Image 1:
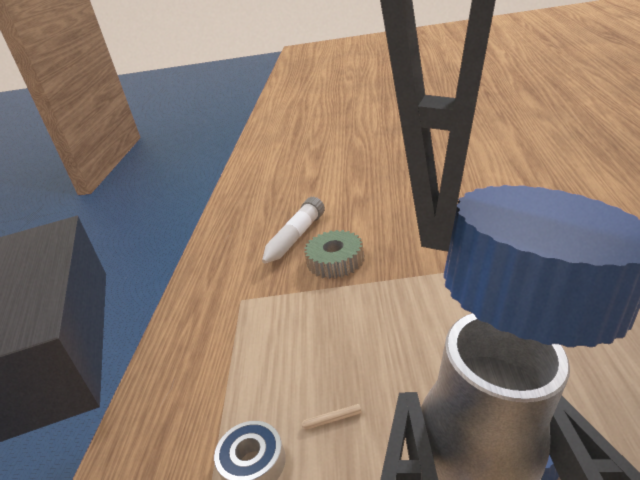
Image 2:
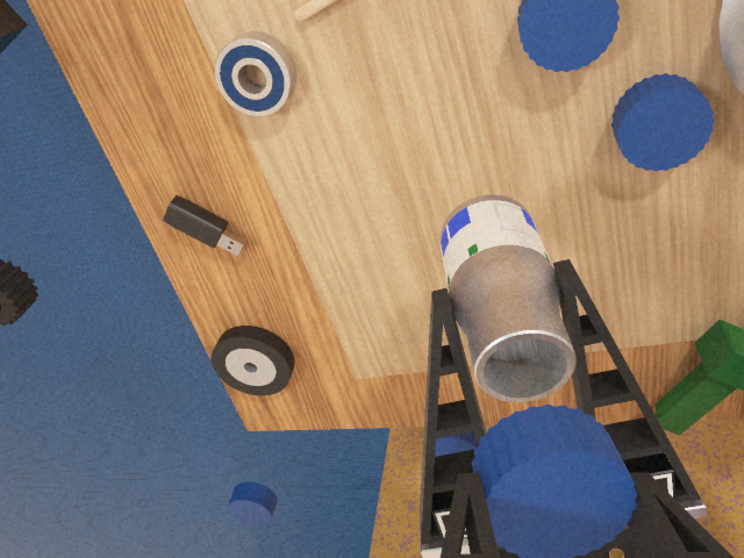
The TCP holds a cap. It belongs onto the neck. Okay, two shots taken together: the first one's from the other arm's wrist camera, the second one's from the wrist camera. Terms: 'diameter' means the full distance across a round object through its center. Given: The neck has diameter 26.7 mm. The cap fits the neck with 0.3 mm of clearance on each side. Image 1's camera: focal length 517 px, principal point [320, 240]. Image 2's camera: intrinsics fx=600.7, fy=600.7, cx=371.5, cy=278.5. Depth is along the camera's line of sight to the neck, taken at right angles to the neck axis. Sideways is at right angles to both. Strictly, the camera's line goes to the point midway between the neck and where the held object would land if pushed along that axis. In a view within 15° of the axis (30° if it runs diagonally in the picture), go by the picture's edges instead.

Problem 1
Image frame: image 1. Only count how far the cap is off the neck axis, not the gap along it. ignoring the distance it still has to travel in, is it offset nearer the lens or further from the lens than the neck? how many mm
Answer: nearer the lens, 6.6 mm

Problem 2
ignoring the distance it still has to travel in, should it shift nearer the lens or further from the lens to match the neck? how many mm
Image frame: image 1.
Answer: further from the lens, 6.6 mm

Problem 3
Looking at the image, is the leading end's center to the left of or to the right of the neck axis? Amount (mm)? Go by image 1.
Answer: 1.5 mm right

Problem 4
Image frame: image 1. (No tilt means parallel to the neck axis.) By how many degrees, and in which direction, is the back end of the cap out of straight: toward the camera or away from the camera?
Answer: 10°, away from the camera

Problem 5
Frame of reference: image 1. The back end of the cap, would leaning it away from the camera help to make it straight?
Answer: No
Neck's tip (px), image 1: [506, 350]
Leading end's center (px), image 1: [533, 291]
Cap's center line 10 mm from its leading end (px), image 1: [547, 243]
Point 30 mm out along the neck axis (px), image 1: [540, 241]
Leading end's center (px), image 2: [541, 459]
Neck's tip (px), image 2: [525, 369]
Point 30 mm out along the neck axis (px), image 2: [553, 466]
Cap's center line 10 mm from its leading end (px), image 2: [553, 492]
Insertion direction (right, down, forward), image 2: [0.00, -0.60, 0.80]
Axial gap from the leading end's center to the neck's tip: 23.3 mm
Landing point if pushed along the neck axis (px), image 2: [521, 387]
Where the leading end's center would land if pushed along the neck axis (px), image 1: [507, 374]
